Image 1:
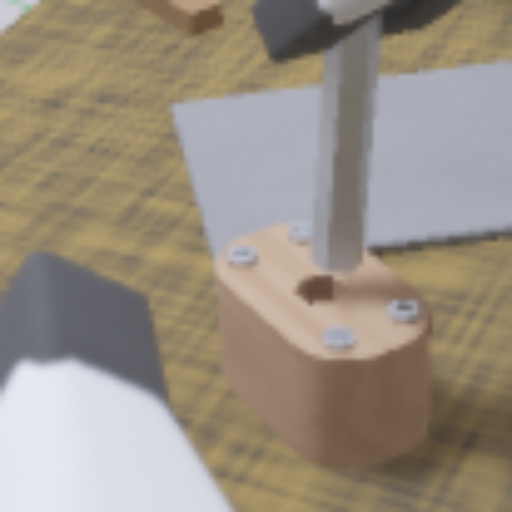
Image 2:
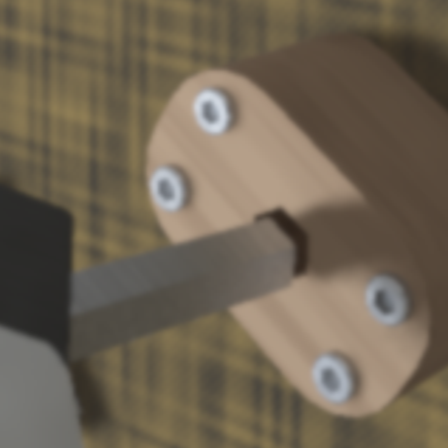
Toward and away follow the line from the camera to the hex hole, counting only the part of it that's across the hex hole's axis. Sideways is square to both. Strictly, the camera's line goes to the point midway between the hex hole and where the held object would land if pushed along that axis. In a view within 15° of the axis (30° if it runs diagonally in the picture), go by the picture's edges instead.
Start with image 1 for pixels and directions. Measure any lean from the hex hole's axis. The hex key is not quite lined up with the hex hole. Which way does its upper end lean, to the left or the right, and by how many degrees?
To the right, 4°
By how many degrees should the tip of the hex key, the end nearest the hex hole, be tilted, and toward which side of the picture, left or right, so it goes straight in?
4° to the right
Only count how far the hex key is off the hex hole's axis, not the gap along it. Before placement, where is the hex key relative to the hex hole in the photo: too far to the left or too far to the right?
It's too far to the right.
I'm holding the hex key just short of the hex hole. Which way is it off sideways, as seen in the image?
Right.
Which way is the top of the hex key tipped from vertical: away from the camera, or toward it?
away
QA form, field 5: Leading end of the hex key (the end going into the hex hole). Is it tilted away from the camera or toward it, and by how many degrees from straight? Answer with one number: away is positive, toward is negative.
-5°
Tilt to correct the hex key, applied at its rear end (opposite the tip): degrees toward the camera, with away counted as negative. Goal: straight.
5°
